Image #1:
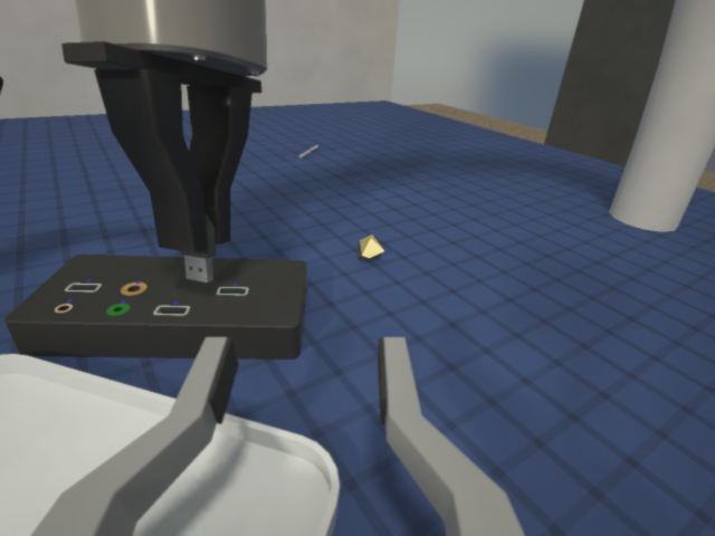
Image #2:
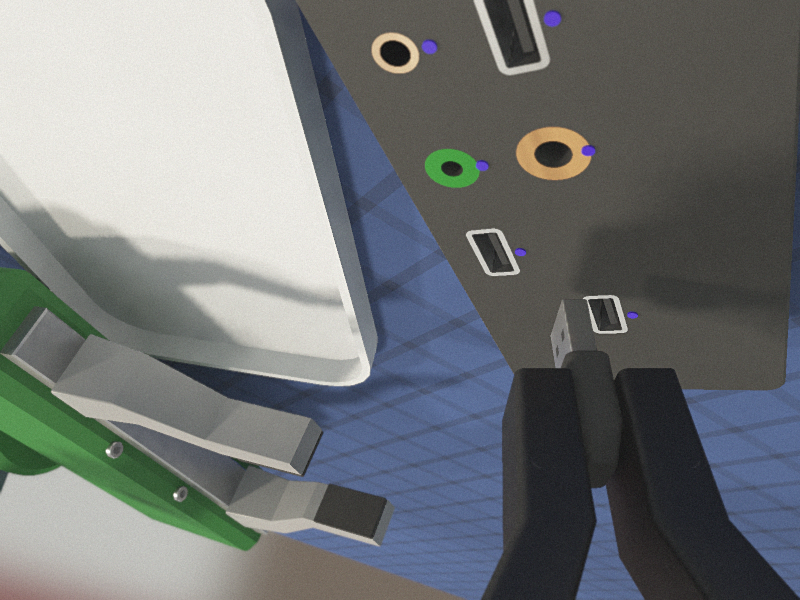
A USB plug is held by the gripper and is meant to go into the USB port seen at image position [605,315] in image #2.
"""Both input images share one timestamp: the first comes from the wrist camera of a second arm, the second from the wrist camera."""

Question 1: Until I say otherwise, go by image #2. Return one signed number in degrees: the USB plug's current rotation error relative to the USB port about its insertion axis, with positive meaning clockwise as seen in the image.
23
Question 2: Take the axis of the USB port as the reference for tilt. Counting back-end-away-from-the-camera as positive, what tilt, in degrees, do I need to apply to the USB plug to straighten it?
3 degrees
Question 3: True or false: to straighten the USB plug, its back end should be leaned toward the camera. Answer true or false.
false
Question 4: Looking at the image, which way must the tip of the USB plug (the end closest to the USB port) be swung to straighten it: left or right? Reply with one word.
right
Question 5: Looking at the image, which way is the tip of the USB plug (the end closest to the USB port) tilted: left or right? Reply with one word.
left
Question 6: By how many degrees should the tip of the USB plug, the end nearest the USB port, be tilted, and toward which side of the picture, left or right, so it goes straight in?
13° to the right
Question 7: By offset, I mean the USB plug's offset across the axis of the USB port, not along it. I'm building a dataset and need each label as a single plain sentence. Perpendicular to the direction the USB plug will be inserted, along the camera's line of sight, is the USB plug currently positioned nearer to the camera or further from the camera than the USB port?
It is positioned nearer to the camera.
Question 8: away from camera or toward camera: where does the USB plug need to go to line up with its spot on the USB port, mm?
away from camera, 12 mm
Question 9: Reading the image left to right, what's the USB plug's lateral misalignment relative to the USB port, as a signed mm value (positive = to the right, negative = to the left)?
-7 mm
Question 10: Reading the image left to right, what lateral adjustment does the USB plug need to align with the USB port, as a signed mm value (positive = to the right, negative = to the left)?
+7 mm
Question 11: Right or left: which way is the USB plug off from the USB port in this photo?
It's off to the left.
